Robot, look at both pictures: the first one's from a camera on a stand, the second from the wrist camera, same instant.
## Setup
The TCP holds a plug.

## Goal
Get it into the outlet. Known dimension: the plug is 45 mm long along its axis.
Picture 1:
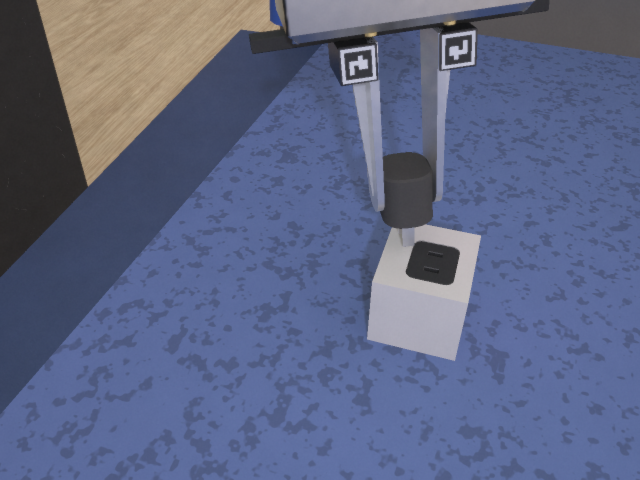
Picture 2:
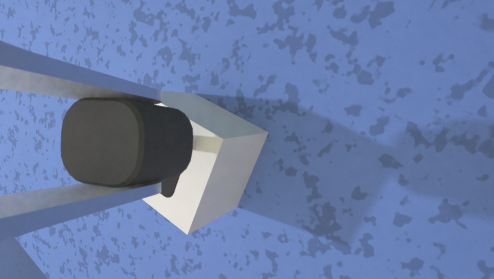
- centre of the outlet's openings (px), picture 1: [433, 261]
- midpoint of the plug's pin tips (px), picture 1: [406, 239]
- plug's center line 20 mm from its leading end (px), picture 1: [405, 208]
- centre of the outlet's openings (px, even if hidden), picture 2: [155, 162]
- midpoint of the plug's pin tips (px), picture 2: [182, 141]
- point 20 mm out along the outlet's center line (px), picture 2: [119, 169]
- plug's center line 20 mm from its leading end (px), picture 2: [152, 141]
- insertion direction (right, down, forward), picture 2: [0.48, -0.08, 0.88]
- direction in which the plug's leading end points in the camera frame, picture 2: [0.35, 0.01, 0.94]
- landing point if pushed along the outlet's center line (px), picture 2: [184, 141]
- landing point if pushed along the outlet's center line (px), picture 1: [406, 241]
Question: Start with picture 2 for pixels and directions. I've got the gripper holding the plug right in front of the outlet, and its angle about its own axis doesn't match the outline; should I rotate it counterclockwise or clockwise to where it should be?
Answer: Rotate it 23° clockwise.
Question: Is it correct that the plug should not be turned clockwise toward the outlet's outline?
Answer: No
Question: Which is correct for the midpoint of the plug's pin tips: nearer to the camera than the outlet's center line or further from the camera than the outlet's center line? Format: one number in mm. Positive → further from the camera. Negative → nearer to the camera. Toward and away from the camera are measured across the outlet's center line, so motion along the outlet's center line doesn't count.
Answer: -19.5
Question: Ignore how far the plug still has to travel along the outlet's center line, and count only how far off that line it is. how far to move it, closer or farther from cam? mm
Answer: farther, 19.5 mm
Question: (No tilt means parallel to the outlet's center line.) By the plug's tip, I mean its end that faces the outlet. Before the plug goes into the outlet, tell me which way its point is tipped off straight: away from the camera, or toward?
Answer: Away
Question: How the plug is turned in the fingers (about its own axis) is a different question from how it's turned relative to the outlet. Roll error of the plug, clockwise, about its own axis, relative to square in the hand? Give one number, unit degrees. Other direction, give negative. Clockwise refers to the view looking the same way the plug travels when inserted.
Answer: +4
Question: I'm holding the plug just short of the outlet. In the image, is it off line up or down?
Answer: up
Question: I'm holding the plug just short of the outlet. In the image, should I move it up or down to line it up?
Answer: down
